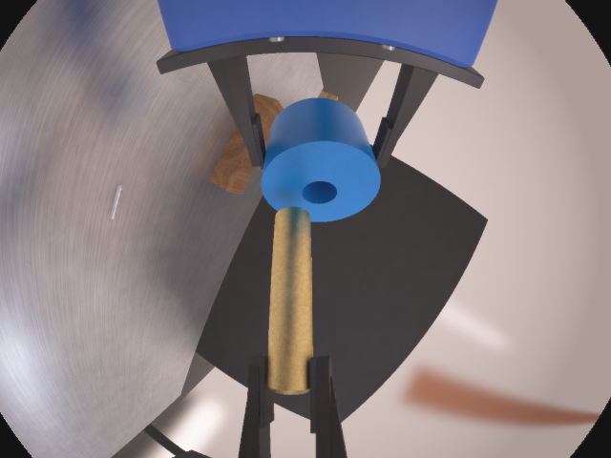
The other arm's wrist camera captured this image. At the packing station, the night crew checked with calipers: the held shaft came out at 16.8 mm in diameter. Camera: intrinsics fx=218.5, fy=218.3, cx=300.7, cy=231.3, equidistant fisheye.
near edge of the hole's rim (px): [320, 181]
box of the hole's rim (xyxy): [302, 181, 337, 203]
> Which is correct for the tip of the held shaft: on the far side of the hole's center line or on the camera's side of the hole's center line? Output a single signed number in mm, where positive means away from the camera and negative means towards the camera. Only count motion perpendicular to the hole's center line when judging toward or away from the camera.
4.8
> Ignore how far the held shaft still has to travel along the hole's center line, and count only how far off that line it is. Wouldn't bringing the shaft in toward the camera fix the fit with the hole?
Yes
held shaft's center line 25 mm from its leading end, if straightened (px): [291, 262]
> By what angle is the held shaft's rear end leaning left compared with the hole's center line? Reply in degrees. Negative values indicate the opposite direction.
0.0
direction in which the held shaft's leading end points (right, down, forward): [0.00, -0.86, 0.51]
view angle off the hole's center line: 49.7°
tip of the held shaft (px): [292, 214]
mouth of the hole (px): [319, 193]
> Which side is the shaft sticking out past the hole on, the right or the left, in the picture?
left
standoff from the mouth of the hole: 9.1 mm
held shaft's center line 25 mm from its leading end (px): [291, 262]
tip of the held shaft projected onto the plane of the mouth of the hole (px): [293, 199]
